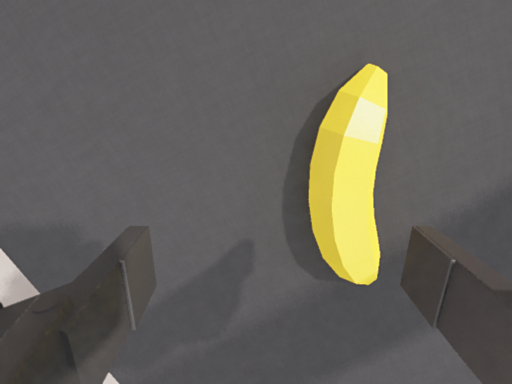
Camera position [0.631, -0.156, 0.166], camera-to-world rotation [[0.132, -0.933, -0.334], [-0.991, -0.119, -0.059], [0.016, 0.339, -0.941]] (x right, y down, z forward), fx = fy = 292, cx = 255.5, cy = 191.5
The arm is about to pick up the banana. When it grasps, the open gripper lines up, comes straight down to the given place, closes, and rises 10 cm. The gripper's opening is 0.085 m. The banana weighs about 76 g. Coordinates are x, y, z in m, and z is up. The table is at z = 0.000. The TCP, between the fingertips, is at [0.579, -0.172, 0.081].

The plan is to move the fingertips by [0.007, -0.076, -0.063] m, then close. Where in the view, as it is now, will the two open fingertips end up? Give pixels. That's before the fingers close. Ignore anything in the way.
[330, 196] and [484, 197]

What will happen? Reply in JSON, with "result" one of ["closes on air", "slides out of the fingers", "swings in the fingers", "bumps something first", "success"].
{"result": "bumps something first"}

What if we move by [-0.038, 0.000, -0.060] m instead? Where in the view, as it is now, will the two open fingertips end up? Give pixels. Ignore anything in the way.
[185, 256] and [333, 255]

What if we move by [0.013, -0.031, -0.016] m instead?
[251, 213] and [474, 213]

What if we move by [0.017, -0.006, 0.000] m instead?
[172, 212] and [438, 212]
